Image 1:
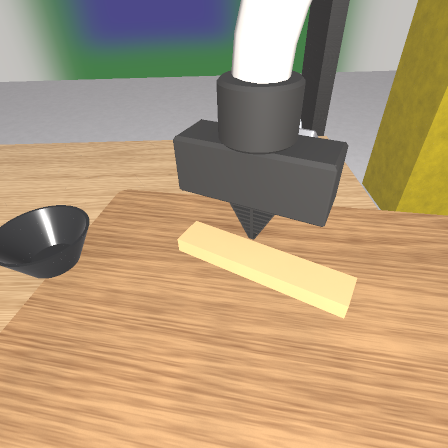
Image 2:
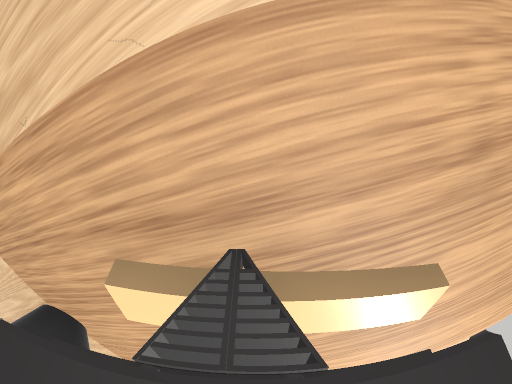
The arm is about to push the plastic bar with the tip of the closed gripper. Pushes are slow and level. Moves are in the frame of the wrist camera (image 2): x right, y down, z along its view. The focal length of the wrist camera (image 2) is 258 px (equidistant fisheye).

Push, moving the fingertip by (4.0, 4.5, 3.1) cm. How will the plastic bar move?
It slides along with almost no turn.

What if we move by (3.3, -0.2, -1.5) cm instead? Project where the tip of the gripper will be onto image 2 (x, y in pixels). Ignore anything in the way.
(323, 261)

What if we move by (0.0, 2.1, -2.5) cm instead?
(234, 331)

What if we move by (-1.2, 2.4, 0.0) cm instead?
(211, 306)

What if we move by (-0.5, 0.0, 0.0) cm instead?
(226, 256)
